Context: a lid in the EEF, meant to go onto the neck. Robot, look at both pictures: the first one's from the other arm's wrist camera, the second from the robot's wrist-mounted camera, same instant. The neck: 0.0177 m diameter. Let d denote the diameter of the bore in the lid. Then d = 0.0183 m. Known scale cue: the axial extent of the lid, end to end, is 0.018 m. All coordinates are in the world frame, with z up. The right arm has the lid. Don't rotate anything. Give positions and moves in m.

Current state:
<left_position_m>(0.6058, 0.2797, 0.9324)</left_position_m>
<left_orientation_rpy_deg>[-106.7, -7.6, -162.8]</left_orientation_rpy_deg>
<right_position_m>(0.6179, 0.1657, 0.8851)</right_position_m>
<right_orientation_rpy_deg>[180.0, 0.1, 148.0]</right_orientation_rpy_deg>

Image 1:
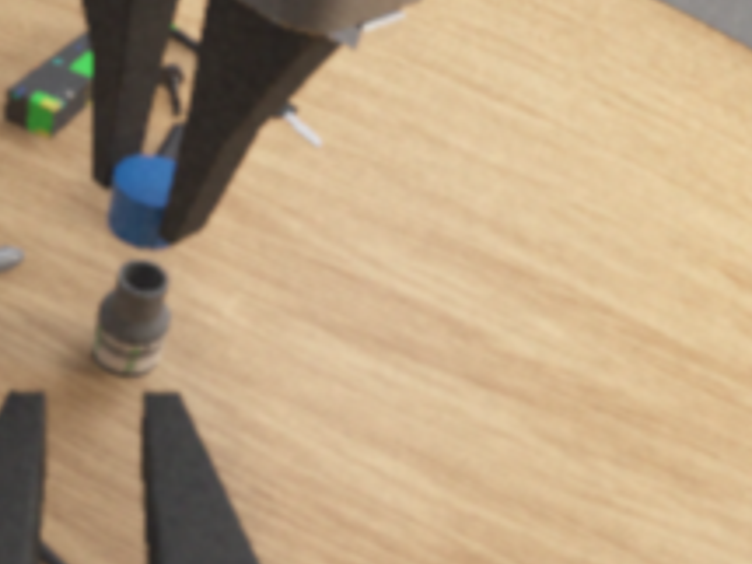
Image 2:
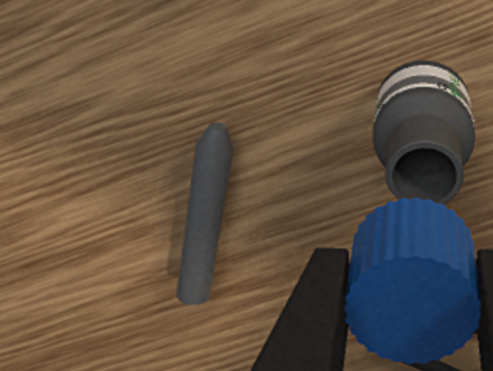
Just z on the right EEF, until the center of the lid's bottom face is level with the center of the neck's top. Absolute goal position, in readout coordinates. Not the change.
(0.6179, 0.1657, 0.8624)
